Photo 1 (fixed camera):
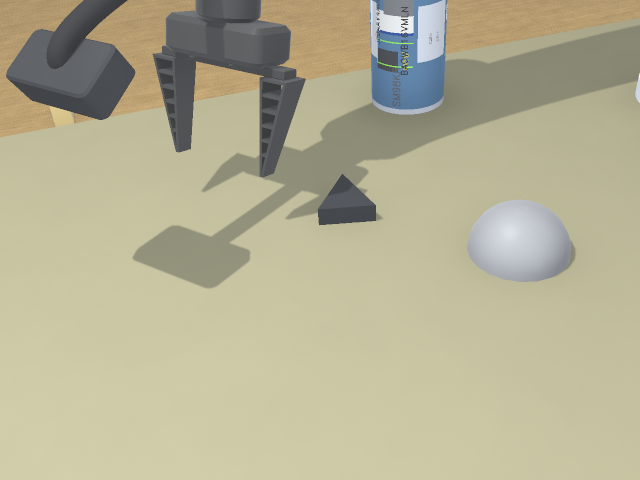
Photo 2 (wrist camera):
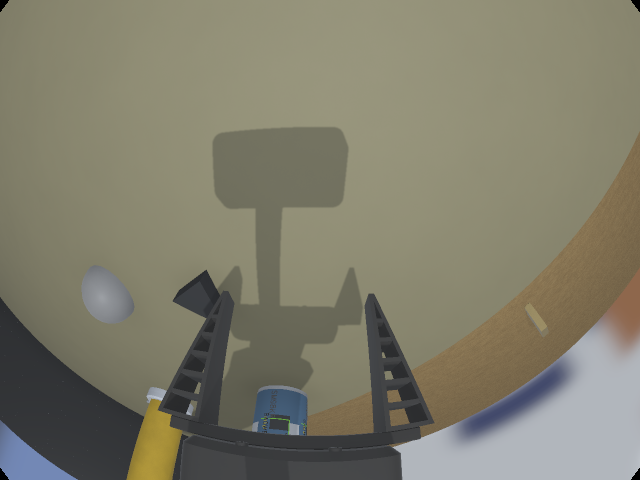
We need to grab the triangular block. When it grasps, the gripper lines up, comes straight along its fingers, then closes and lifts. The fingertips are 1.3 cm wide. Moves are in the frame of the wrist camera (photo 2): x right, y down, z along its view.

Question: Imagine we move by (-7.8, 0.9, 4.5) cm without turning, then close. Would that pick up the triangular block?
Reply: Yes.

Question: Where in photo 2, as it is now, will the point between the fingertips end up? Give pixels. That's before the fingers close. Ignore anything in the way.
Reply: (204, 292)

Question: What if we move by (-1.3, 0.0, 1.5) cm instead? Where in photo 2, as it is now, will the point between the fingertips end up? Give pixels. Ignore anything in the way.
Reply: (278, 293)

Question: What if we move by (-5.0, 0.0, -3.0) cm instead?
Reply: (184, 310)
